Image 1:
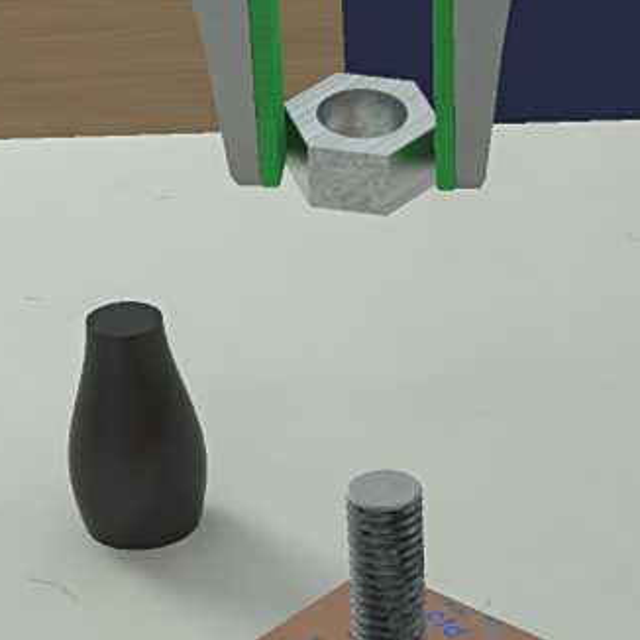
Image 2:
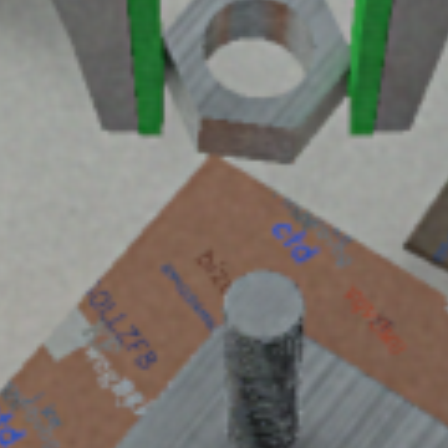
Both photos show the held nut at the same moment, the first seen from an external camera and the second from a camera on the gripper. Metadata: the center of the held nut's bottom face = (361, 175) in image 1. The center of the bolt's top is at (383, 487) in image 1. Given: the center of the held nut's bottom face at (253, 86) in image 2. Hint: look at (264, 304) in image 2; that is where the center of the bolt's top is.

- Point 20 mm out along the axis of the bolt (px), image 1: (378, 347)
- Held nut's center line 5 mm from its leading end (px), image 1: (361, 139)
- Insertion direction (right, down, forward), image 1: [0.02, 0.85, 0.52]
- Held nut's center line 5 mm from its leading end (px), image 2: (256, 63)
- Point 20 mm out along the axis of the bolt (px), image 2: (265, 214)
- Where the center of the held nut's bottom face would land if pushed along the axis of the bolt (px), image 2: (252, 298)
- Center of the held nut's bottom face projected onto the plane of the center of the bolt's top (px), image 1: (373, 484)
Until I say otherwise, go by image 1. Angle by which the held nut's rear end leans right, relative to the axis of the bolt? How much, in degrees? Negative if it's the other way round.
2
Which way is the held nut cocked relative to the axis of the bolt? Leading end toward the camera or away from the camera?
Away
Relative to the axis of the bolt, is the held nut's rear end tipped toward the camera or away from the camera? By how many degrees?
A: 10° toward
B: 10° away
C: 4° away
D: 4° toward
A
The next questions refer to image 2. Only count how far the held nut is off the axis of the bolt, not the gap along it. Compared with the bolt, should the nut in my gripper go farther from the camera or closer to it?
It should go closer to the camera.
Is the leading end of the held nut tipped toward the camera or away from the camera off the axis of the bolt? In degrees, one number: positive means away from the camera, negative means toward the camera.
10
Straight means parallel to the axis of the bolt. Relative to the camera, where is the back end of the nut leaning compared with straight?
Toward the camera
